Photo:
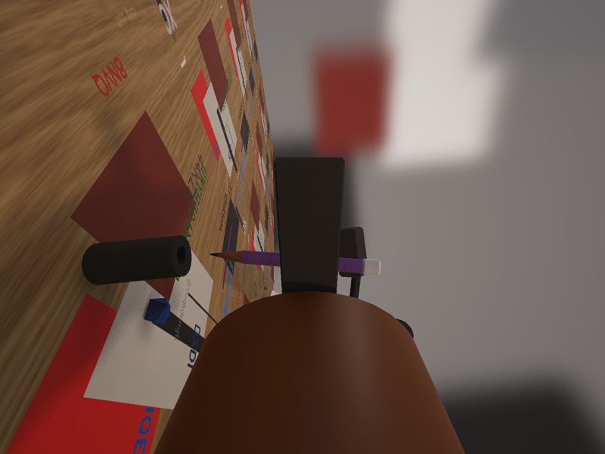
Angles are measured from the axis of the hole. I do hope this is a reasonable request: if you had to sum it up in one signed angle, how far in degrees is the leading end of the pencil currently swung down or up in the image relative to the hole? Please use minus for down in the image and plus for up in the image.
+10°
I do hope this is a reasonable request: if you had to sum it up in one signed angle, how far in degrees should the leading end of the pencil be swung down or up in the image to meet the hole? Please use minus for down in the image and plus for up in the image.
-10°
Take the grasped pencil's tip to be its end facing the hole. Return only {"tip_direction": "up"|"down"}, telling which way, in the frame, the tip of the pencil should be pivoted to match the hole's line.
{"tip_direction": "down"}
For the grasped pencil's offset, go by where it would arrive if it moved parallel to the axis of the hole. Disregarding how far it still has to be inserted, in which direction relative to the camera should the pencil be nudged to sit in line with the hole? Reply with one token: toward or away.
toward
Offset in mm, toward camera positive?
-10 mm
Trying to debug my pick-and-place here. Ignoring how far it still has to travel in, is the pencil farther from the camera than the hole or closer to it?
Farther
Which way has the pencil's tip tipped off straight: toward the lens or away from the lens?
Away from the lens, by 7°.
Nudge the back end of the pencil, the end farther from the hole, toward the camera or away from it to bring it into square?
Away from it
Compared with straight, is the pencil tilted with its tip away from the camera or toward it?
It's tilted with its tip away from the camera.
